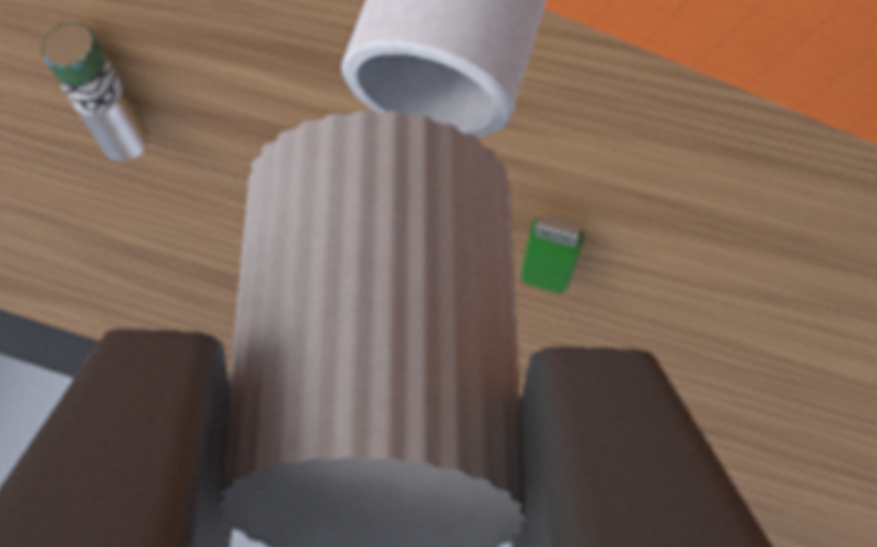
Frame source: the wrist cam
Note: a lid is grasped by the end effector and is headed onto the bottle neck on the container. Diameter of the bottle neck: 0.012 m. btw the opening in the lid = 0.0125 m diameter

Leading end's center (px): (378, 187)
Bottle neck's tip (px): (424, 94)
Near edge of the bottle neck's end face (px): (439, 53)
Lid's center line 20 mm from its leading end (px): (371, 470)
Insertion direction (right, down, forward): [0.34, -0.83, 0.45]
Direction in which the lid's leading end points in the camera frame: [0.07, -0.79, 0.62]
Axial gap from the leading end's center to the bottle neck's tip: 6.3 mm
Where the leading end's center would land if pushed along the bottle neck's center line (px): (405, 110)
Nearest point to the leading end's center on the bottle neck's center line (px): (397, 174)
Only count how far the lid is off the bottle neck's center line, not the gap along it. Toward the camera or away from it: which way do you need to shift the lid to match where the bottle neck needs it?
Toward
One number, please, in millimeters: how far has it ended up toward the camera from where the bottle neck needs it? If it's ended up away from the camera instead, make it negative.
-3.2 mm
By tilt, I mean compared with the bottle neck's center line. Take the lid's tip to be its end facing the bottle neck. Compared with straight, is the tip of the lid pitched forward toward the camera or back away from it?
The tip is pitched back away from the camera.
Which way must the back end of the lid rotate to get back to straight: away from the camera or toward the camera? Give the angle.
Away from the camera, 11°
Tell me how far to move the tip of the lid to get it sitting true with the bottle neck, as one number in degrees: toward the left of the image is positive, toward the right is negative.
-15°
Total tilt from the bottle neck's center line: 18°
